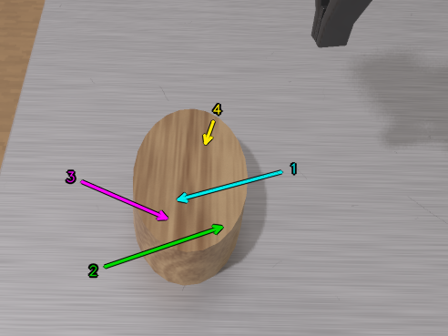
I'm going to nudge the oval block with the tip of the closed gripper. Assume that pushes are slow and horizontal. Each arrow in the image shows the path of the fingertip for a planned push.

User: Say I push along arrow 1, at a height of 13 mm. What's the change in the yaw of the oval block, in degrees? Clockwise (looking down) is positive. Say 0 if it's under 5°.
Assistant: 0
